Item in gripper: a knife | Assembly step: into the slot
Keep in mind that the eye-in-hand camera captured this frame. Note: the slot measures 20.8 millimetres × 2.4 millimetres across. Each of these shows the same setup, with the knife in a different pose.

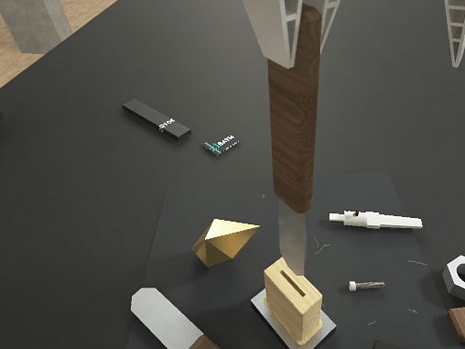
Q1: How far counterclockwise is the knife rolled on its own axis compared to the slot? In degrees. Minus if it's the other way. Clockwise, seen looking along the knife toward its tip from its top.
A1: 0
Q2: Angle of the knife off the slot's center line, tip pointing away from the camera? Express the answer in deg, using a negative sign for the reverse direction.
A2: 0
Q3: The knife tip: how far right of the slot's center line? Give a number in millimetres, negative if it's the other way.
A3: 0.0
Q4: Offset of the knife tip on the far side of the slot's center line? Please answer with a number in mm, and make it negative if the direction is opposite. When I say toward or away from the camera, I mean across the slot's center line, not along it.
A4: 0.0
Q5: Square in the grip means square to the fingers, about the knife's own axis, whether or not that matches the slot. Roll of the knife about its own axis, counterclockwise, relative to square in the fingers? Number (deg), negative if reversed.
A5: 0
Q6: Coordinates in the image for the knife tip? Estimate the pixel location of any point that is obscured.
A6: (292, 270)
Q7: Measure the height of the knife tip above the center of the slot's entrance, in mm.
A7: 13.4 mm

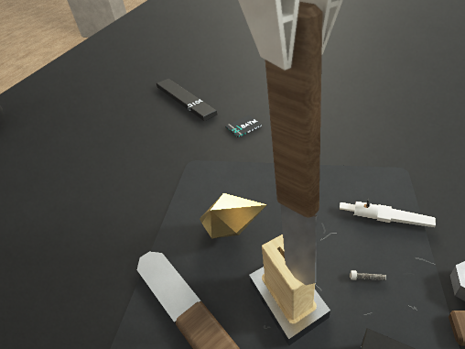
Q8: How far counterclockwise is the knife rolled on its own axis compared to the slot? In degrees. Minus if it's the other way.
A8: 20
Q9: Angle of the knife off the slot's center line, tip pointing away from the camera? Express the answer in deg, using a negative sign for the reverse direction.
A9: -3
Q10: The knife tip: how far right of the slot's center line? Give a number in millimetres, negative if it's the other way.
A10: 7.3
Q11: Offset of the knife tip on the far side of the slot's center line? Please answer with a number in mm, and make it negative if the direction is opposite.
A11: -15.3
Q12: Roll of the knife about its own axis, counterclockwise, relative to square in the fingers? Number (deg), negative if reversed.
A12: 12
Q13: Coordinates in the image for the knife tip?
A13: (300, 281)
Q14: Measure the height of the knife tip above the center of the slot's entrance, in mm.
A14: 3.8 mm

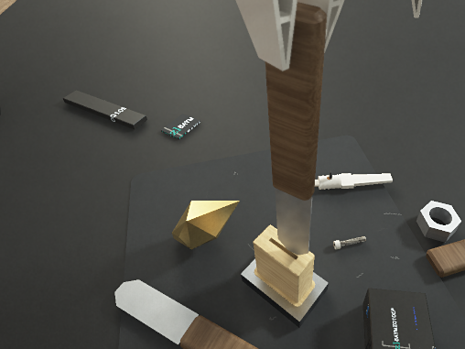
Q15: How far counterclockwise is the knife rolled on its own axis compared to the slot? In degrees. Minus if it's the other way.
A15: 9
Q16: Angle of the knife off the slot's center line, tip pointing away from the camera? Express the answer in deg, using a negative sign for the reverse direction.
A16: 2
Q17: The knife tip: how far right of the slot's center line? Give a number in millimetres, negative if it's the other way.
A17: 5.7
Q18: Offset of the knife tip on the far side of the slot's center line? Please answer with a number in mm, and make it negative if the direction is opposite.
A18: -2.6
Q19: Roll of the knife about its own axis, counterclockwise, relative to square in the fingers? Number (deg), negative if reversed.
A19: 20
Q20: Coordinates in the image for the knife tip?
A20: (293, 252)
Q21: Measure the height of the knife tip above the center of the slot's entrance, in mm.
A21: 0.2 mm
